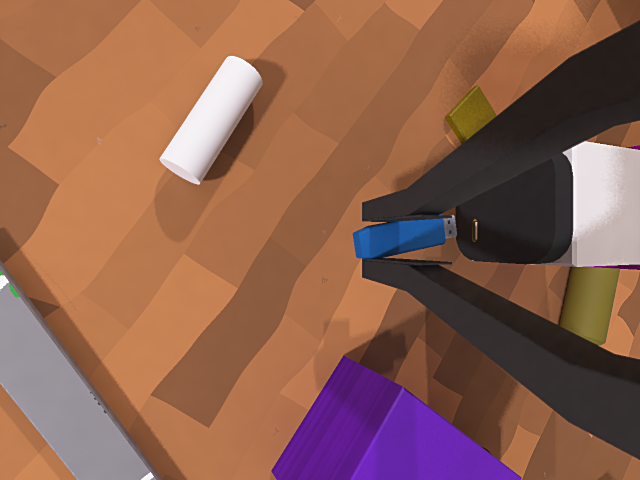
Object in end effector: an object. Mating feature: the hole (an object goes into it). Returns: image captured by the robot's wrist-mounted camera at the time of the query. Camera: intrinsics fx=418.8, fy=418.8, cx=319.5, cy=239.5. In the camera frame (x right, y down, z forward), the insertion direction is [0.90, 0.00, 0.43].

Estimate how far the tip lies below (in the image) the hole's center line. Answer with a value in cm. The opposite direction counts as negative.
-0.17
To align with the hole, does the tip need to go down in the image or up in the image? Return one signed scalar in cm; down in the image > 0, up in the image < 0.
+0.17
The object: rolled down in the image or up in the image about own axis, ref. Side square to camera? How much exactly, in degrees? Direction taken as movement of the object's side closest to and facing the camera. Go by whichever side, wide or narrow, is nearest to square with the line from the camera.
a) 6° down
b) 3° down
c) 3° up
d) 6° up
a
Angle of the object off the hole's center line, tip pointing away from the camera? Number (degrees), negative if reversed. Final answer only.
-1
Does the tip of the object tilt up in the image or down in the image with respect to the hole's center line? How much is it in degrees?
10° up
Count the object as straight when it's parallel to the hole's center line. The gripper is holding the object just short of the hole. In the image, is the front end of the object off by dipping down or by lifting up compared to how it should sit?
up
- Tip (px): (454, 225)
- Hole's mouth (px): (474, 230)
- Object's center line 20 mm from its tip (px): (410, 234)
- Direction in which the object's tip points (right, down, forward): [0.90, -0.17, 0.41]
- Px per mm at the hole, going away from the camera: 2.0
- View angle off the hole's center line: 44°
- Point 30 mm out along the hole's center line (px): (411, 229)
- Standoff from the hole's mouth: 1.11 cm
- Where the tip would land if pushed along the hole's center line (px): (476, 226)
